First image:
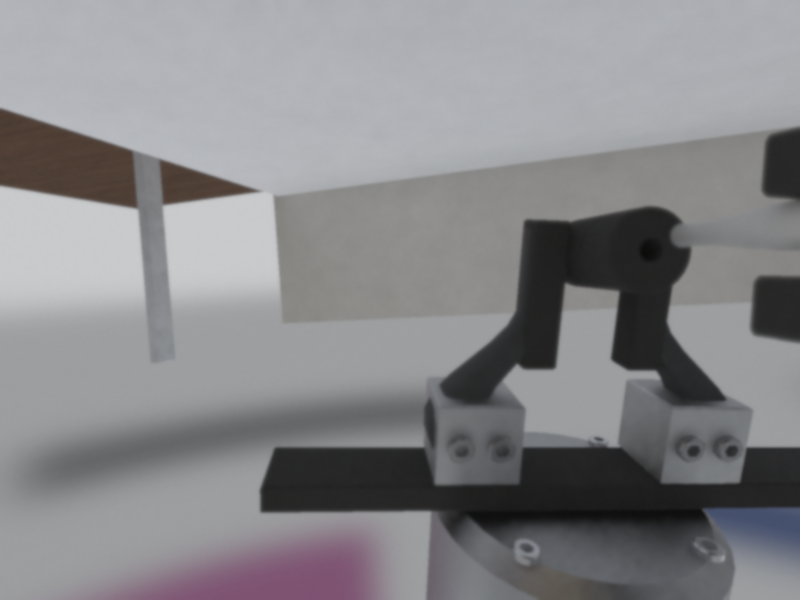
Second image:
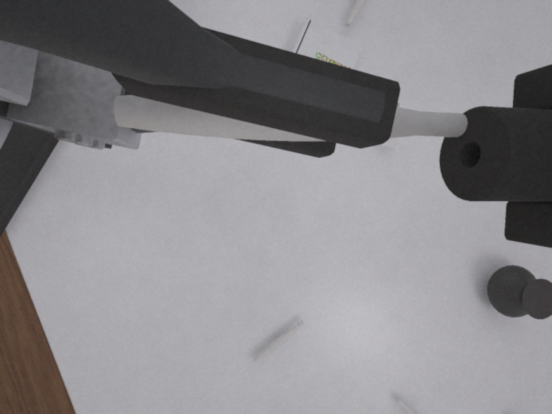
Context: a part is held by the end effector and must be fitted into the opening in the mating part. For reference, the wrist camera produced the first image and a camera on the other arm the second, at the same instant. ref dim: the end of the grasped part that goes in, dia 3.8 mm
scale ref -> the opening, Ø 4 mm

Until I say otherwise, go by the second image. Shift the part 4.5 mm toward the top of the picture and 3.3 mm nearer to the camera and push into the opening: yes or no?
No. That move goes the wrong way. Shift the part 4.5 mm toward the bottom of the picture and 3.3 mm nearer to the camera. Then push it straight in.
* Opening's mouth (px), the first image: (651, 250)
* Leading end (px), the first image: (681, 235)
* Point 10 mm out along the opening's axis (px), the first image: (695, 248)
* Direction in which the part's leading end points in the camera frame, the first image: [-0.06, -0.07, 1.00]
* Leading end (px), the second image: (458, 125)
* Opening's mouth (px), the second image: (470, 154)
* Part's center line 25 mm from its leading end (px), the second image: (309, 119)
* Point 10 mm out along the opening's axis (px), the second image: (411, 153)
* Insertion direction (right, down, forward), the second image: [0.99, 0.00, 0.16]
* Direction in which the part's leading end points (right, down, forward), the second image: [0.99, 0.00, 0.16]
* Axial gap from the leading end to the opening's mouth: 0.1 mm
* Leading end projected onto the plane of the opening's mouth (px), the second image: (459, 125)
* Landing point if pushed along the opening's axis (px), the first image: (680, 235)

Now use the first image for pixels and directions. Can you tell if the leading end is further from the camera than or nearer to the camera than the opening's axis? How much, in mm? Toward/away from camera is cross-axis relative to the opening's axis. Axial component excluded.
5.1 mm further

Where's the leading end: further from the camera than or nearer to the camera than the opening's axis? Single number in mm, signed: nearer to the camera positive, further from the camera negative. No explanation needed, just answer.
-5.1
